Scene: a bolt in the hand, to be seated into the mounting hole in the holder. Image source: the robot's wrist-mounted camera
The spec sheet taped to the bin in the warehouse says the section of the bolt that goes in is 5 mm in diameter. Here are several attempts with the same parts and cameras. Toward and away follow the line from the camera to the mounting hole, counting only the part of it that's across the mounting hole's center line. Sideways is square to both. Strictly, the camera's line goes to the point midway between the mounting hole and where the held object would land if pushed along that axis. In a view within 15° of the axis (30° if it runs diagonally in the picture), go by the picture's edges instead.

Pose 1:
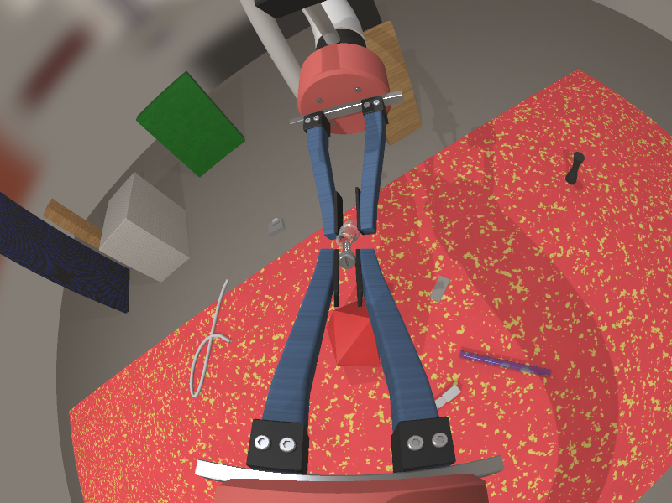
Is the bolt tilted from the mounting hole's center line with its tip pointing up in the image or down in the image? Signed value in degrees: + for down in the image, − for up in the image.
-5
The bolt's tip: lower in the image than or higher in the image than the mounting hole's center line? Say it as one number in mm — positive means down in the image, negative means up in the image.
0.7
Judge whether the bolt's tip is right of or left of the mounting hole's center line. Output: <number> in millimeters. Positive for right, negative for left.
2.1
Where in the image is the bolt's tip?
[346, 243]
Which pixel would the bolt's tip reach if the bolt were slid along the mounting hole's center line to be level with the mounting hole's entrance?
[347, 242]
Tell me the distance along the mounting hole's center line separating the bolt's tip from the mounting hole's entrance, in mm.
1.4 mm

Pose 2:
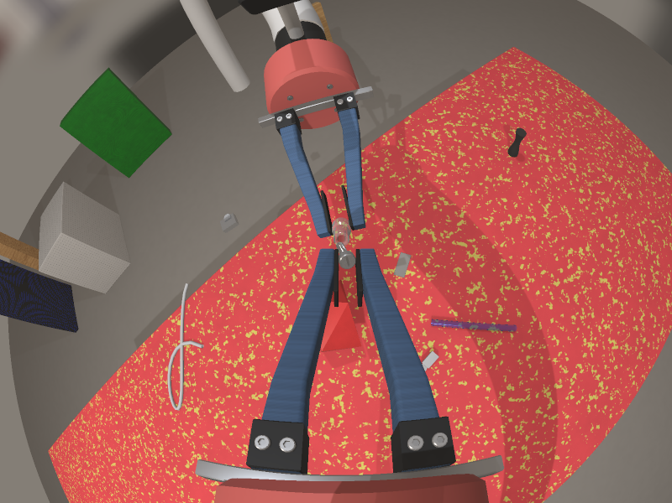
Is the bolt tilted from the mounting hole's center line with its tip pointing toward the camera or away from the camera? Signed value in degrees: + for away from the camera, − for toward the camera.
3
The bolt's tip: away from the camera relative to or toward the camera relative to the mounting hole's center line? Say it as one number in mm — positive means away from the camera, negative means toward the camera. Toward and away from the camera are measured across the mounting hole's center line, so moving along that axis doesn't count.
-1.7
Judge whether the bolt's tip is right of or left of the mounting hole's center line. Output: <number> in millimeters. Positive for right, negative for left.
-1.1
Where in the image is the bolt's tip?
[339, 245]
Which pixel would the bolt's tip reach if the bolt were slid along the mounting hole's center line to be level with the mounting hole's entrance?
[339, 237]
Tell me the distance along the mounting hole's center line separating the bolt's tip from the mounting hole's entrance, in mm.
11.3 mm

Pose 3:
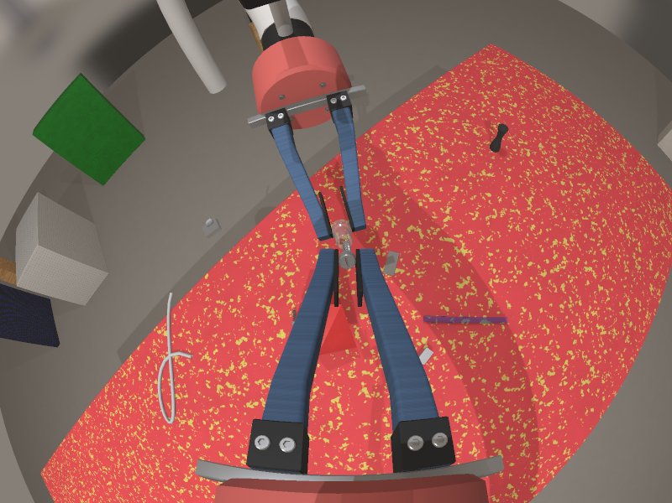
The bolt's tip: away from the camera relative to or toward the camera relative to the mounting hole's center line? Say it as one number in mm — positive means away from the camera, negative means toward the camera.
-2.0
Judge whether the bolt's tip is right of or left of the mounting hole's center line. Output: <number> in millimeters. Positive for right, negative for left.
1.0
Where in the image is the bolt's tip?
[346, 243]
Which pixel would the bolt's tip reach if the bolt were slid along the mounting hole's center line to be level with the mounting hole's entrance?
[345, 239]
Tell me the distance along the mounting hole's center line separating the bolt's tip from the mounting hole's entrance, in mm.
6.0 mm

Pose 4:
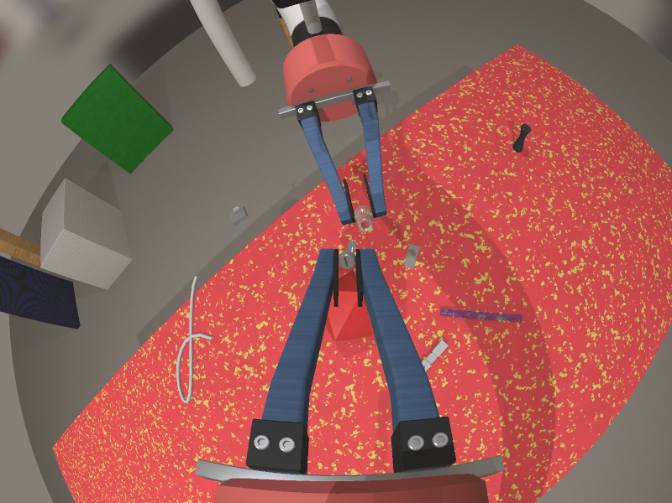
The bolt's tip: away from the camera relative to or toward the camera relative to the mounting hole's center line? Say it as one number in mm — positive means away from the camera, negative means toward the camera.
0.5
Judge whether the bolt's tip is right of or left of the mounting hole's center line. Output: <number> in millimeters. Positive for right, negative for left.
-9.9
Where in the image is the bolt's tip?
[352, 243]
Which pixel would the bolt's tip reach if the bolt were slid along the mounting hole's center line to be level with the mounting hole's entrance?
[351, 228]
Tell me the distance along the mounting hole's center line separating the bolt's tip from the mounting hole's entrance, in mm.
22.3 mm

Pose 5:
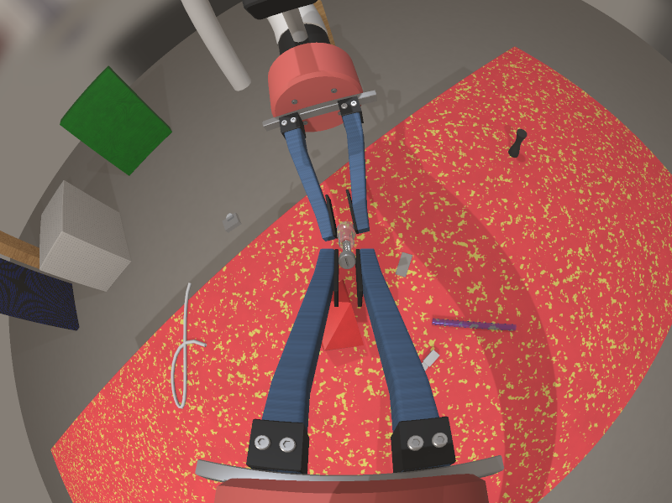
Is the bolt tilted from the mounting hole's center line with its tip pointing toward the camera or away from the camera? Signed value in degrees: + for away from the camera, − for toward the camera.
0
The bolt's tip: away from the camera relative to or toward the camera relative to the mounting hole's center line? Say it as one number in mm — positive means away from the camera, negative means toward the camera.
-7.3
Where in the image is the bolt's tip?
[346, 243]
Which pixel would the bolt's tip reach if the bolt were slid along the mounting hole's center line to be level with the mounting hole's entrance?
[346, 233]
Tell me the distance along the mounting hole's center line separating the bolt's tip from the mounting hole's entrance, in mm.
13.7 mm

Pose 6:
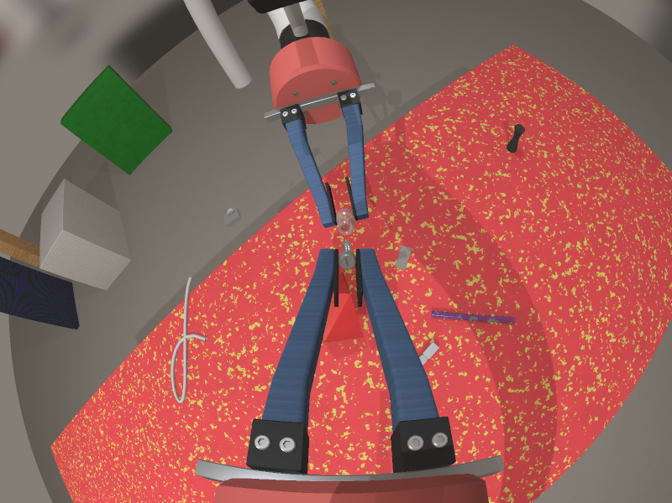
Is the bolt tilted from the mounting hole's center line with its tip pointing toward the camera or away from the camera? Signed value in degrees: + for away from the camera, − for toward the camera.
0
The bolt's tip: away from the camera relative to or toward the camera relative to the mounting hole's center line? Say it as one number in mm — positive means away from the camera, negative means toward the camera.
0.0
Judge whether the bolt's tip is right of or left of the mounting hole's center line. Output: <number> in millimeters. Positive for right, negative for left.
0.0
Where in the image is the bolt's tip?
[346, 243]
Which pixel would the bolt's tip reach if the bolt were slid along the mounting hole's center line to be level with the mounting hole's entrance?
[345, 228]
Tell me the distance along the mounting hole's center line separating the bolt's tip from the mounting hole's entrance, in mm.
21.9 mm

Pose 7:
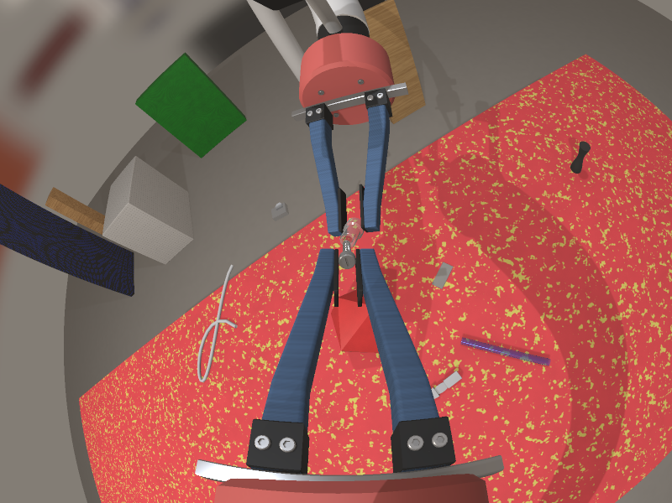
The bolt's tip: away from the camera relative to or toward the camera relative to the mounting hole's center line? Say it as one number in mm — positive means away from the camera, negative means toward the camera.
-0.1
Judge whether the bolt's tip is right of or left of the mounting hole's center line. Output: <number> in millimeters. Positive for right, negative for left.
0.1
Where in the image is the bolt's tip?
[346, 243]
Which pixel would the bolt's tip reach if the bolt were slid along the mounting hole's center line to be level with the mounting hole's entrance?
[348, 240]
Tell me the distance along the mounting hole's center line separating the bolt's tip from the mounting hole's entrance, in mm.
3.9 mm

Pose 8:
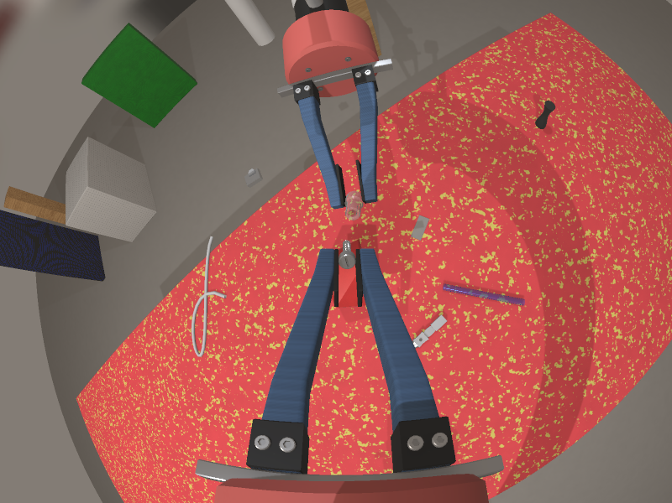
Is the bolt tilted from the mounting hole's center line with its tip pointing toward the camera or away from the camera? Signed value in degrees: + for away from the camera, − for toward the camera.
10
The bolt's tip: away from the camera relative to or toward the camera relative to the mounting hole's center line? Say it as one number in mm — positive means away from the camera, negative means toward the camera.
3.0
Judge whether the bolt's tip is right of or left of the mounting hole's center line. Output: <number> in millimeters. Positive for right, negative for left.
-1.4
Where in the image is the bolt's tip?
[346, 243]
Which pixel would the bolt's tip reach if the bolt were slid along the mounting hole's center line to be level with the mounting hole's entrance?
[350, 217]
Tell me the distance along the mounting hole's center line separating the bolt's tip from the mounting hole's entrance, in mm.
30.3 mm
